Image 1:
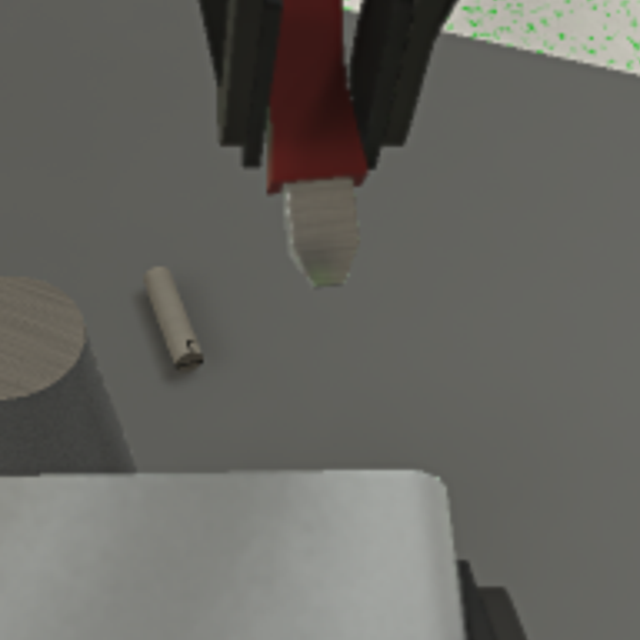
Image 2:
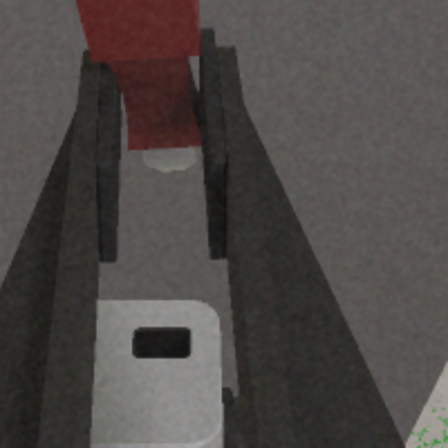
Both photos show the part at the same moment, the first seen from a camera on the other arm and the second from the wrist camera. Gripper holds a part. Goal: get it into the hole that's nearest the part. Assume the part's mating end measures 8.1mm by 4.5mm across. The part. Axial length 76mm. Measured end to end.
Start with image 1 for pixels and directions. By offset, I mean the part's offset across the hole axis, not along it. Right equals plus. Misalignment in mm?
1.9 mm

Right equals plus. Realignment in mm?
-1.9 mm

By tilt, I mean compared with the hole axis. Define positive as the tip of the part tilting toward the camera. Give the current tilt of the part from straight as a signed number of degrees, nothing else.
-24

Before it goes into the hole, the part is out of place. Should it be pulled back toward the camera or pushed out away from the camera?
Pulled back

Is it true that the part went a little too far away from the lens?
Yes

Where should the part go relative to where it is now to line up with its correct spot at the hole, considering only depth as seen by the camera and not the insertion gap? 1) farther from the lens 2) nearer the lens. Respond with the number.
2

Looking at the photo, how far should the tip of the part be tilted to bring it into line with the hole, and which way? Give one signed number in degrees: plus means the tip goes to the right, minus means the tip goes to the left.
-2°

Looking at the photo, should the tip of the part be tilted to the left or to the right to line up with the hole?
To the left.
